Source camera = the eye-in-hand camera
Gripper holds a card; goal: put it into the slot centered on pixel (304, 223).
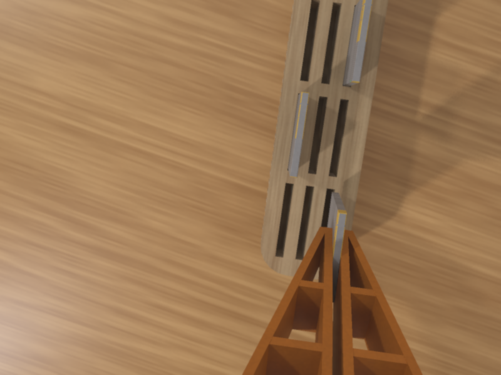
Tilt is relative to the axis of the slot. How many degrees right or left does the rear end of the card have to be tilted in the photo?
3° right.
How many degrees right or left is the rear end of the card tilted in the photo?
3° left.
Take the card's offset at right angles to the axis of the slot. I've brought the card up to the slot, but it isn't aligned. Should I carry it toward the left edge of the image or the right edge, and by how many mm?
The left edge, 7.9 mm
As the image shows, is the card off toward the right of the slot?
Yes
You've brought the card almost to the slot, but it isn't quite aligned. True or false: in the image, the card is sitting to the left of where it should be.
False
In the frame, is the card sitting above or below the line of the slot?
Below
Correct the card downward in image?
No
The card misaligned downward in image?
Yes
